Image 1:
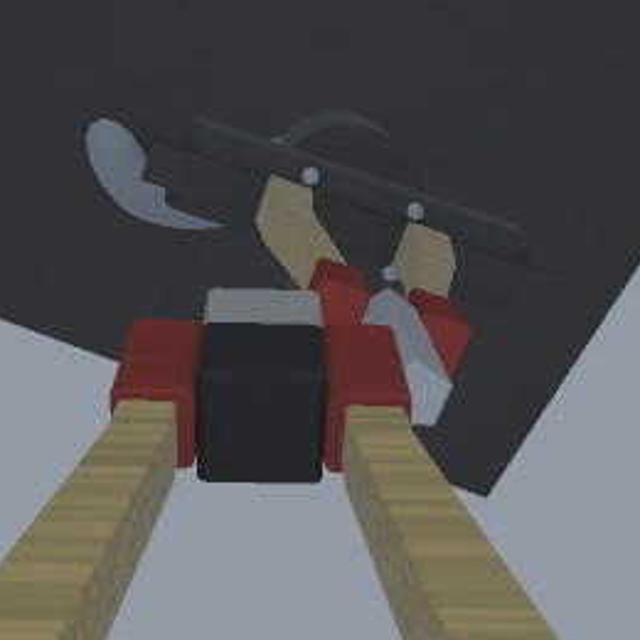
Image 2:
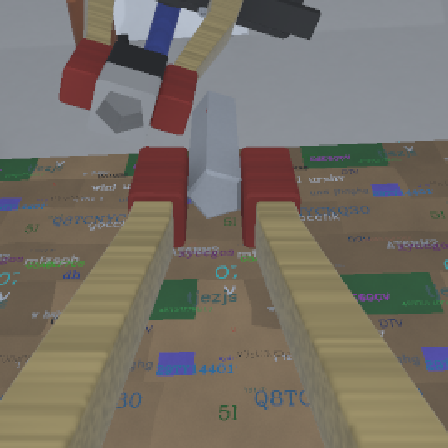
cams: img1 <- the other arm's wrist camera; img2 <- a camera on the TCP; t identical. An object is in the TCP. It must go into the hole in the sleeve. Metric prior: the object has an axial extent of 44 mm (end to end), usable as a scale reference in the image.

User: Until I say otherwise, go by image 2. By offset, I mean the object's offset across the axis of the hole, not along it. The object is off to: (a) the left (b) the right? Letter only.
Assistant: b

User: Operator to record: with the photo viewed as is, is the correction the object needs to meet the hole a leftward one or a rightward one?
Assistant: Leftward

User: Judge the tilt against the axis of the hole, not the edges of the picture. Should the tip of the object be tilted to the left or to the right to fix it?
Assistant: The tip should be tilted to the right.

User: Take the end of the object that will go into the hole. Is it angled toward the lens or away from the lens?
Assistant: Away from the lens

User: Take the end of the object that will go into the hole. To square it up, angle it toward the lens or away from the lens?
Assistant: Toward the lens

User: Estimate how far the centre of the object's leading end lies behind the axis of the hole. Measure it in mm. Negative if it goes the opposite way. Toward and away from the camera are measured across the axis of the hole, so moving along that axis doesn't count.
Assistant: -9
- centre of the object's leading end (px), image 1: [414, 397]
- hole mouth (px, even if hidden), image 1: [262, 341]
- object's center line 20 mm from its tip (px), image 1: [399, 354]
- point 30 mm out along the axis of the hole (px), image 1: [264, 263]
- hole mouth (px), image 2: [120, 112]
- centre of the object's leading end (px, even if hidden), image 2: [215, 109]
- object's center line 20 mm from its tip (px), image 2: [216, 143]
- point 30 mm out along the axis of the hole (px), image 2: [95, 181]
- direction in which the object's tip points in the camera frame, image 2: [0.00, -0.45, 0.89]
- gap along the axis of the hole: 1 mm
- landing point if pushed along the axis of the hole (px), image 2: [216, 108]
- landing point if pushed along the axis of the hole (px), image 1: [415, 400]
